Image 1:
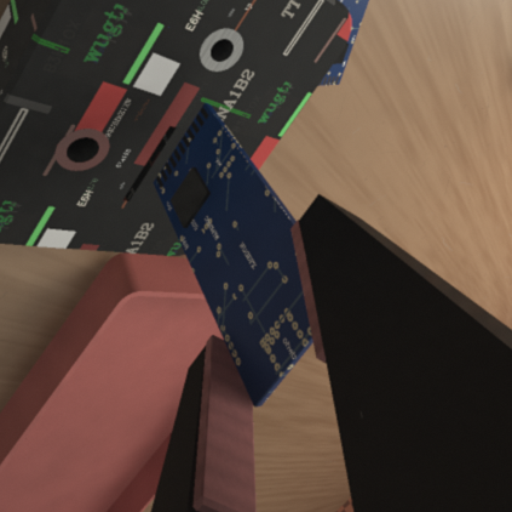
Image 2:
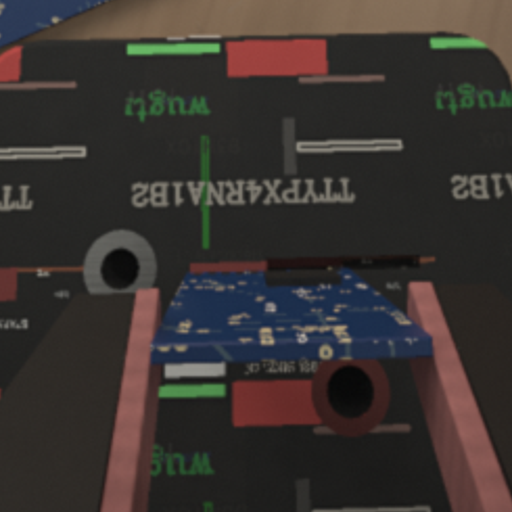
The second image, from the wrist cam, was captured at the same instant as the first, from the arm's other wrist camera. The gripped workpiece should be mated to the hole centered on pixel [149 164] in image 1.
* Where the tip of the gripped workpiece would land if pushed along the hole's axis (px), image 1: [170, 125]
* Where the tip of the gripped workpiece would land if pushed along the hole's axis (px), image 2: [266, 270]
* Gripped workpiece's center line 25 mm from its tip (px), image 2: [276, 302]
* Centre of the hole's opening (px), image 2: [343, 263]
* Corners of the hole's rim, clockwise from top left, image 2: [265, 258], [419, 254], [420, 268], [266, 272]
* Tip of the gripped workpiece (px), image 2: [268, 276]
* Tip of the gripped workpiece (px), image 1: [180, 143]
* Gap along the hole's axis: 0.7 cm
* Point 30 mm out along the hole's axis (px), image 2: [375, 289]
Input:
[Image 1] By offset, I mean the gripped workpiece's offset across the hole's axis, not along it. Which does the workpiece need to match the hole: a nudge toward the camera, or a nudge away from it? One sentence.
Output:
It needs a nudge away from the camera.
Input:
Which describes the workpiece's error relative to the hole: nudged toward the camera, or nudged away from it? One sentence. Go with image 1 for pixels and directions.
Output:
It's nudged toward the camera.
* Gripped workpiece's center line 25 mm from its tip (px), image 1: [225, 221]
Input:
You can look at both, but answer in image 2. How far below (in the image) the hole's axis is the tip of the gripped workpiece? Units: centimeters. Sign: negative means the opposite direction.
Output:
0.1
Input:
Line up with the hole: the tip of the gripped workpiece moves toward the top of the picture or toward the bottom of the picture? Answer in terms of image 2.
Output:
Up
